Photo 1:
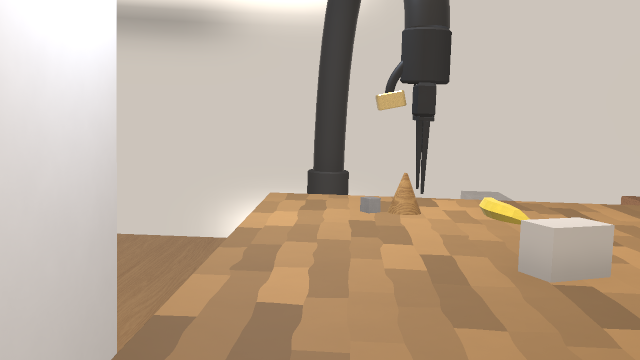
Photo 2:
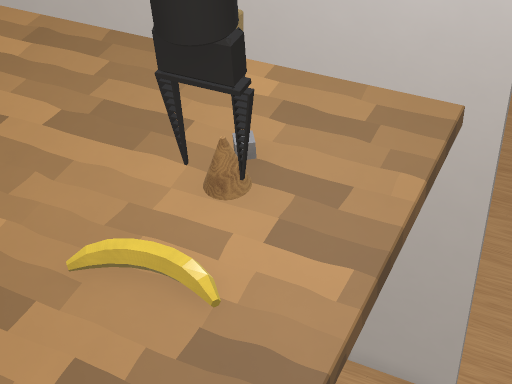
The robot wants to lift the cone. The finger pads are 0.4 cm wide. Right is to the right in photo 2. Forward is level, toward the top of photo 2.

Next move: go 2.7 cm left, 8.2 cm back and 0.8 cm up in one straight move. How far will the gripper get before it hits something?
All the way
